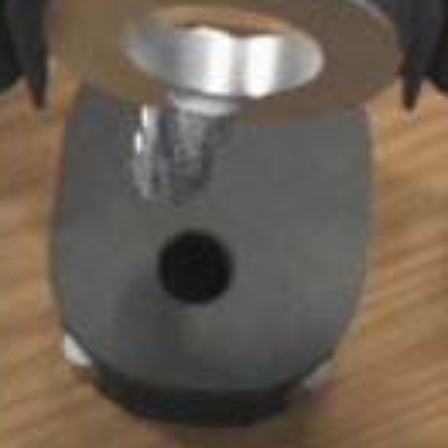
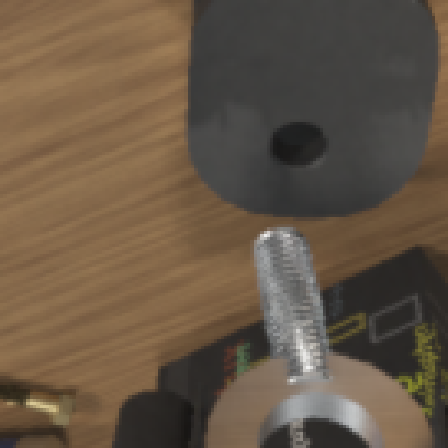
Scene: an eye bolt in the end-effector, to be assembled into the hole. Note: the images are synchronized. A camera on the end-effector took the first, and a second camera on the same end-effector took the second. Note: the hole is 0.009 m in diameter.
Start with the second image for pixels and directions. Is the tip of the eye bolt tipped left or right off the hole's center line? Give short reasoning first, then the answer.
Tip at (280, 245)
30 mm back along its center line: (312, 420)
If it were straight, that would be at (286, 412)
The difference has a component of 25.9 px right
At about 8.2 px/mm, that's 25.9 / 8.2 = 3.2 mm
Its back end leans asin(3.2 / 30) = 6° that way, so its tip points left
Answer: Left

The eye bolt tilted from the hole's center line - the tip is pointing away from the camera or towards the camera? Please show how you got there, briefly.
If it were straight, the eye bolt would be seen about 42° from end-on
It's seen about 46° from end-on
Its back end leans 46 - 42 = 4° away from the camera, so its tip points towards the camera
Answer: Towards

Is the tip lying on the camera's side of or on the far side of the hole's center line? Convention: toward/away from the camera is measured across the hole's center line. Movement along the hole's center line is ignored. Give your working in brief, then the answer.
The second image: tip at (280, 245), hole at (299, 146)
The first image: tip at (169, 170), hole at (196, 267)
Let g be the gap along the axis, d the offset away from the second image's camera, and s the offset to the right in the second image
s ≈ -3.5 mm
In the second image it looks 13.9 mm out along the axis: 0.6 g + 0.8 d + 0.01 s = 13.9
In the first image it looks 9.6 mm out along the axis: 0.3 g - 0.95 d + 0.1 s = 9.6
Solving: g = 26.2 mm, d = -2.2 mm
Answer: Camera's side

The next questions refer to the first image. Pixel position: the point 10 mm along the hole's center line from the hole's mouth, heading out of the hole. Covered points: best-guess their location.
(198, 240)

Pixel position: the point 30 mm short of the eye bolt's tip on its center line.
(214, 51)

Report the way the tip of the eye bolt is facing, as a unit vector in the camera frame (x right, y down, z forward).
[-0.16, 0.22, 0.96]

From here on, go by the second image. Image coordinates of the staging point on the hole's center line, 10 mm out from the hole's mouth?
(301, 185)

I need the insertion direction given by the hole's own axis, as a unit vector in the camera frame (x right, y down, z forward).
[-0.05, -0.52, 0.85]

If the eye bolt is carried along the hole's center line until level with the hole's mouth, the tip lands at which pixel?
(277, 137)

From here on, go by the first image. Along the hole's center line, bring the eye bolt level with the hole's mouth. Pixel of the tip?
(167, 250)
